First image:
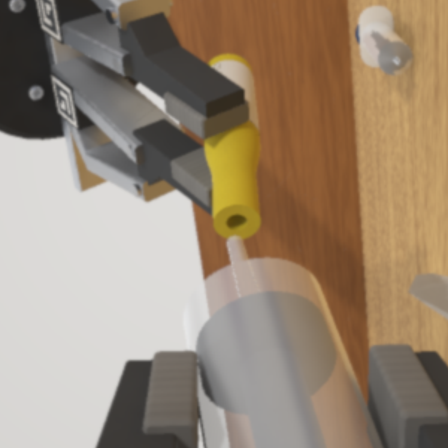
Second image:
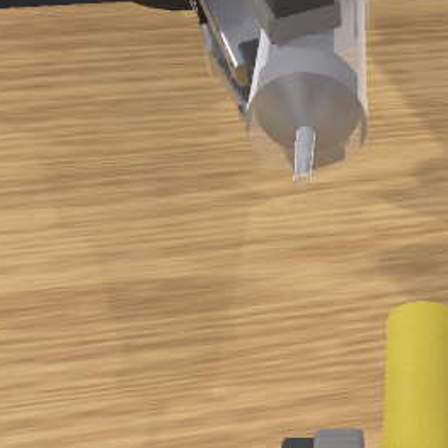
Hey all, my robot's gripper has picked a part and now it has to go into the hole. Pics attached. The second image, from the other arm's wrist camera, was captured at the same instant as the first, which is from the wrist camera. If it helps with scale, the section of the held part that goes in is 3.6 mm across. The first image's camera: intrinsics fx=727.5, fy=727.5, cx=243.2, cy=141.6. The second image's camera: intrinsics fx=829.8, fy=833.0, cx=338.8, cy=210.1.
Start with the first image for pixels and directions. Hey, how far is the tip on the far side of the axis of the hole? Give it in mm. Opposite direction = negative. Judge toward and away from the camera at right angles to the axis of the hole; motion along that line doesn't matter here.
-22
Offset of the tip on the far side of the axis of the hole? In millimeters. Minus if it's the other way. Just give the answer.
-22
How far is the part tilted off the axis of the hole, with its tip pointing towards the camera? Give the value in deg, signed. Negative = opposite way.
-2.9
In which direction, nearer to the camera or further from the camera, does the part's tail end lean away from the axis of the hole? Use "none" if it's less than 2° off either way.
nearer
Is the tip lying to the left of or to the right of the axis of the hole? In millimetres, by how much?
left, 1 mm
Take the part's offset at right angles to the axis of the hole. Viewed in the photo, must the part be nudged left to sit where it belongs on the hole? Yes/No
No
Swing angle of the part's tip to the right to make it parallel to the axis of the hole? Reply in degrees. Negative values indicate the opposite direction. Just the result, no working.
8.1
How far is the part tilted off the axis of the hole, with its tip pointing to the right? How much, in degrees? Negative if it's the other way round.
-8.1
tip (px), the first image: (234, 241)
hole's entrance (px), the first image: (236, 222)
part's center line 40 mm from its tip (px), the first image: (283, 421)
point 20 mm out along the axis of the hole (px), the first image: (240, 285)
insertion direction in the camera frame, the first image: [-0.05, -0.59, 0.81]
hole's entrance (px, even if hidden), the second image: (423, 323)
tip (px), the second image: (302, 182)
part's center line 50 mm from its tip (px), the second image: (312, 48)
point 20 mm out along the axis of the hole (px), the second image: (422, 226)
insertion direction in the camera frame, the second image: [-0.06, 0.73, -0.68]
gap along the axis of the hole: 29 mm
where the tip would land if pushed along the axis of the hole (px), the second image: (284, 313)
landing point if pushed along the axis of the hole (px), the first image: (229, 150)
